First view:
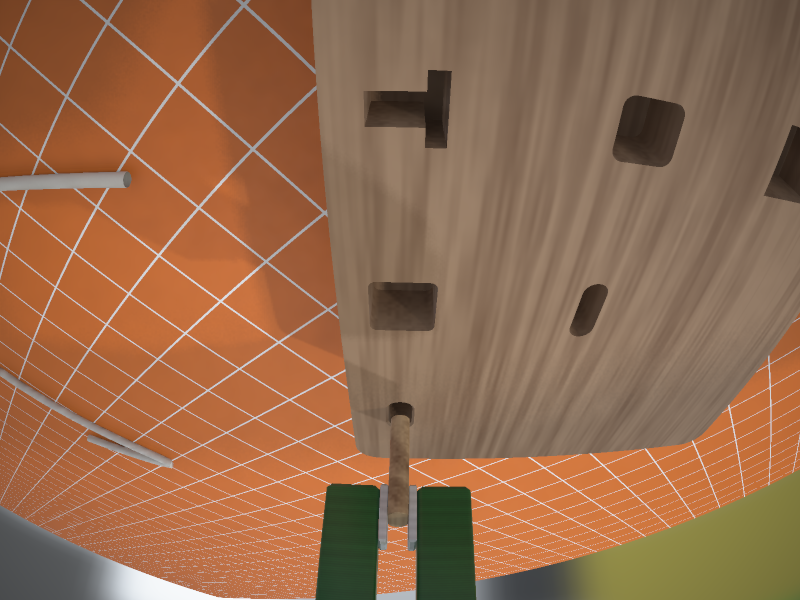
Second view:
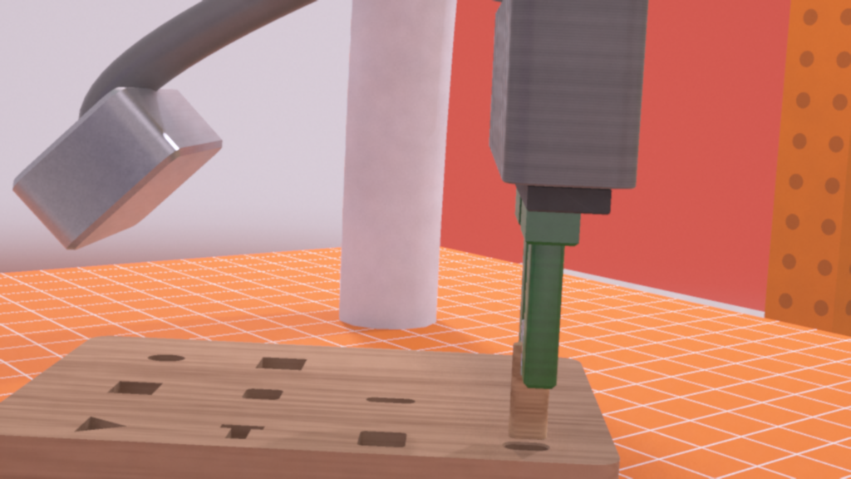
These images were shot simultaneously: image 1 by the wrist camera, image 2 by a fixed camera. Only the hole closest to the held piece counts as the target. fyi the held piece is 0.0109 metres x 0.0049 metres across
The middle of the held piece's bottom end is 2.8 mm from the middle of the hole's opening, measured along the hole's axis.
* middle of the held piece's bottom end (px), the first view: (400, 425)
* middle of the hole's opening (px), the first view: (400, 416)
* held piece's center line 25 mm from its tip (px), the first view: (398, 513)
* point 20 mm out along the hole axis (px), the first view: (398, 483)
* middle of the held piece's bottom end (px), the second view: (527, 436)
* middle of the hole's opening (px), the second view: (526, 446)
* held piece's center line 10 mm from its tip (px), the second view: (529, 402)
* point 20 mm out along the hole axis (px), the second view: (529, 377)
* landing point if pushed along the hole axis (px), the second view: (526, 446)
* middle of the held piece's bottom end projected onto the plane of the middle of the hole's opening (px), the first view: (400, 416)
